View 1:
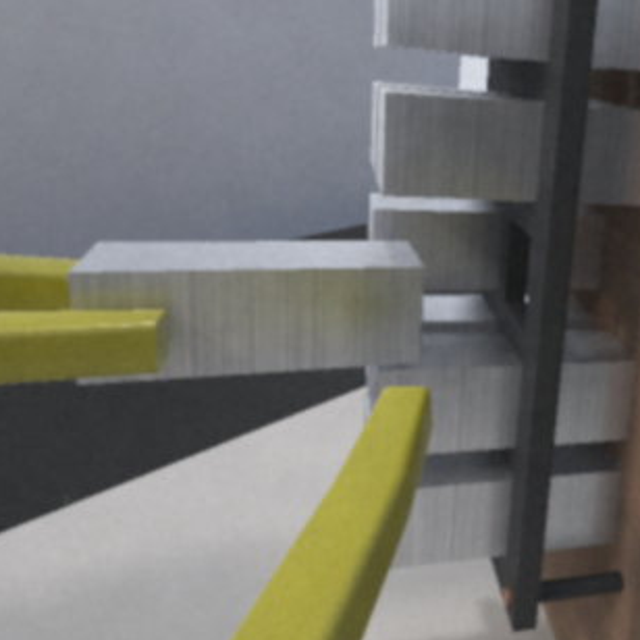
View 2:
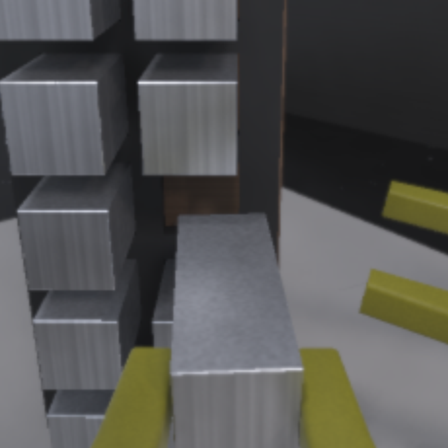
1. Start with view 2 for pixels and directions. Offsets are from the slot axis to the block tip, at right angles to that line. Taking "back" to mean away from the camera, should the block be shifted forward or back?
forward
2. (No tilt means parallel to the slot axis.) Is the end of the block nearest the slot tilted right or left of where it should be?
left
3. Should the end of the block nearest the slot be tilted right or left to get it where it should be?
right
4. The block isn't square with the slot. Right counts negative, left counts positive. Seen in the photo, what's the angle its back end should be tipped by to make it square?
4°
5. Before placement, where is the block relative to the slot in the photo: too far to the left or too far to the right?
It's too far to the right.
